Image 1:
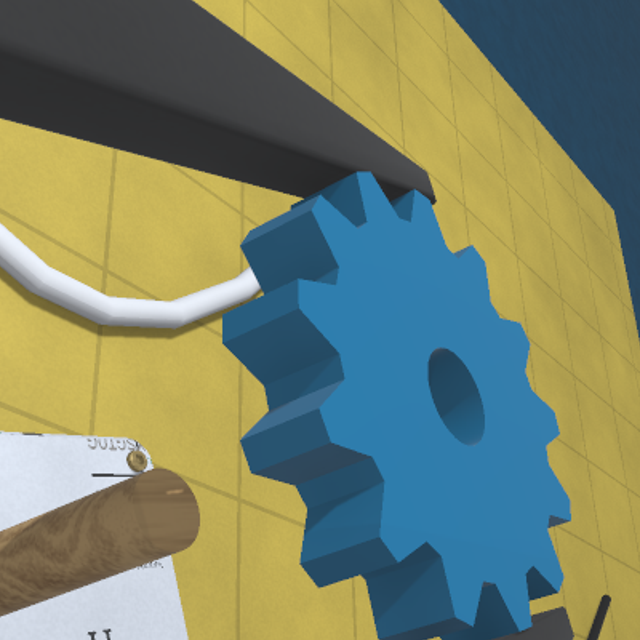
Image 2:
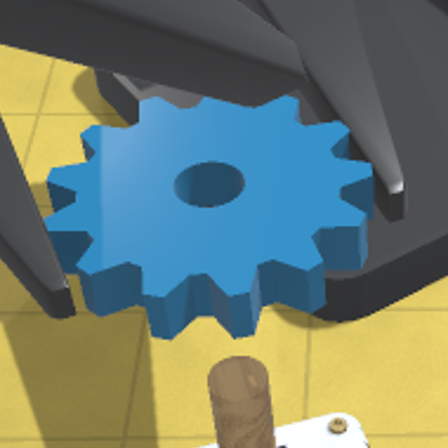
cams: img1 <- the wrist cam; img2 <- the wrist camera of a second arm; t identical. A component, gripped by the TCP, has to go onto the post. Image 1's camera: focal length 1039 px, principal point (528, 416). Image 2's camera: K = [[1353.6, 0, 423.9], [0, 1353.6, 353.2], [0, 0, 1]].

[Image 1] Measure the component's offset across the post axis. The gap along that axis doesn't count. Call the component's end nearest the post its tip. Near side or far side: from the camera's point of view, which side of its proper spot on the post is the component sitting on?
Near side
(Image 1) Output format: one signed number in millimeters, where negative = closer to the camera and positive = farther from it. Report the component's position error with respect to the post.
-1
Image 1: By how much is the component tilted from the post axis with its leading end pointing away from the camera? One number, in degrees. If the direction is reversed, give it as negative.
0
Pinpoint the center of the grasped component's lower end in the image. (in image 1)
(389, 422)
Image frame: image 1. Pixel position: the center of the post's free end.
(167, 509)
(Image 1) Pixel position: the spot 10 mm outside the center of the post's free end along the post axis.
(225, 487)
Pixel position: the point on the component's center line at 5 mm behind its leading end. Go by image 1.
(425, 408)
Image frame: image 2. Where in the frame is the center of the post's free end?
(237, 377)
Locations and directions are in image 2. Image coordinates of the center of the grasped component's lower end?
(215, 227)
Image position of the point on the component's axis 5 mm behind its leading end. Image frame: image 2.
(212, 204)
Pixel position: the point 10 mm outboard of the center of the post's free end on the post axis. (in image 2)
(232, 340)
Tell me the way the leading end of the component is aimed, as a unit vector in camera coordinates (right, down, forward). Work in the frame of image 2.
[-0.01, 0.69, 0.73]
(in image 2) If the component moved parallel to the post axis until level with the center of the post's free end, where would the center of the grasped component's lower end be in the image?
(235, 373)
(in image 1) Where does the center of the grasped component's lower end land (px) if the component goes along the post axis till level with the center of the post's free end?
(161, 511)
